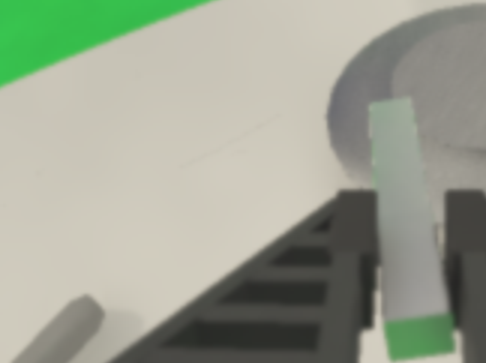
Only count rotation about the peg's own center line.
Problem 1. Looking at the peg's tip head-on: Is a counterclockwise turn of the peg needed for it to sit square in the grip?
Yes
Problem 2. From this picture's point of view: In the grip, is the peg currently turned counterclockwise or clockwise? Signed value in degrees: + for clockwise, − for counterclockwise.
-8
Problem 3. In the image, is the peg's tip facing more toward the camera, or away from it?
Away
